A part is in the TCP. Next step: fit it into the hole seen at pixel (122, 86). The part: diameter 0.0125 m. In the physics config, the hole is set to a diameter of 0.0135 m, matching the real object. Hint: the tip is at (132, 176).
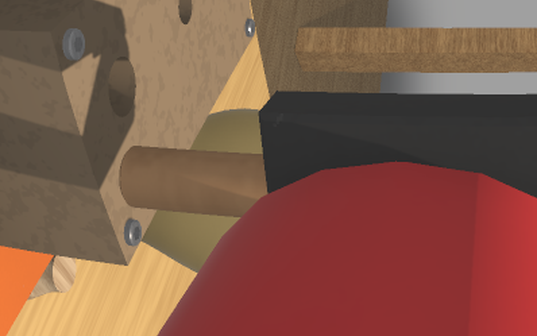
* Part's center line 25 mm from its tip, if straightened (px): (247, 184)
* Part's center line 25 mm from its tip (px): (246, 185)
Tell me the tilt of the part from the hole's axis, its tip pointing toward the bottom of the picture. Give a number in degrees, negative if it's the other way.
0
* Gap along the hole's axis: 10.0 mm
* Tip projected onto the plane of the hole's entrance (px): (90, 172)
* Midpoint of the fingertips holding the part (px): (462, 174)
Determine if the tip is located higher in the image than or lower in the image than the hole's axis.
Lower
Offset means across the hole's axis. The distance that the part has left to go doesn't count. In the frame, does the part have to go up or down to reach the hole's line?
It has to go up in the frame.
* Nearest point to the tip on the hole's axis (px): (161, 88)
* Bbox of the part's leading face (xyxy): [119, 148, 144, 203]
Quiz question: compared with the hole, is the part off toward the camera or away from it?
Toward it
